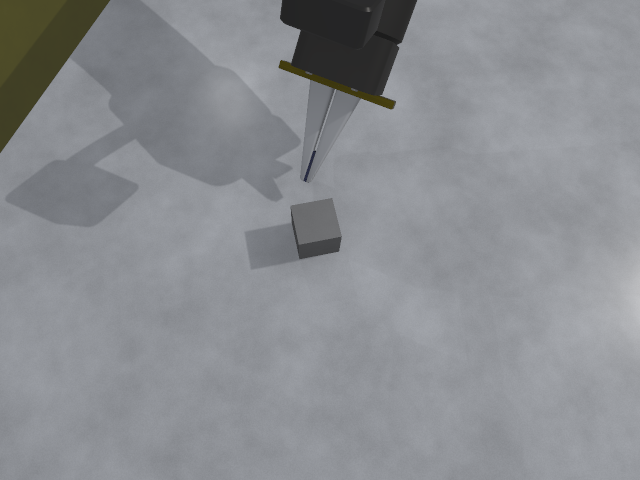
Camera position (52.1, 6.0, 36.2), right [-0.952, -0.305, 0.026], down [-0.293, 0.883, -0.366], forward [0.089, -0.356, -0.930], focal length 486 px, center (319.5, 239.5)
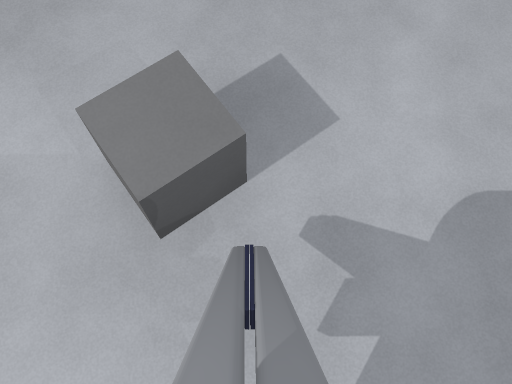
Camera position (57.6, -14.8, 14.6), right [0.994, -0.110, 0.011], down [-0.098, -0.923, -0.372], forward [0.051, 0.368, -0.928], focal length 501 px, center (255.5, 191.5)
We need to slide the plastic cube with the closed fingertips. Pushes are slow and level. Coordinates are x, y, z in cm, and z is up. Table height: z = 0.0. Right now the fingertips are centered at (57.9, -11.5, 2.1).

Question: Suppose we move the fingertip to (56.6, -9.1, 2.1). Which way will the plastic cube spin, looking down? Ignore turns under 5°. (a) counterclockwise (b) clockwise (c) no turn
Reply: c

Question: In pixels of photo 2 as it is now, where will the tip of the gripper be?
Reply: (190, 172)

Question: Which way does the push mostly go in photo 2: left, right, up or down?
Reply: up

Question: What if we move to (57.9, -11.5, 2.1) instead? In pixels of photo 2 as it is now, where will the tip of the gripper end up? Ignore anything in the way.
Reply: (248, 253)

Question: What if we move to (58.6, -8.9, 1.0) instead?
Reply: (260, 177)

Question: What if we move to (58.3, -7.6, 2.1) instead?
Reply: (247, 120)
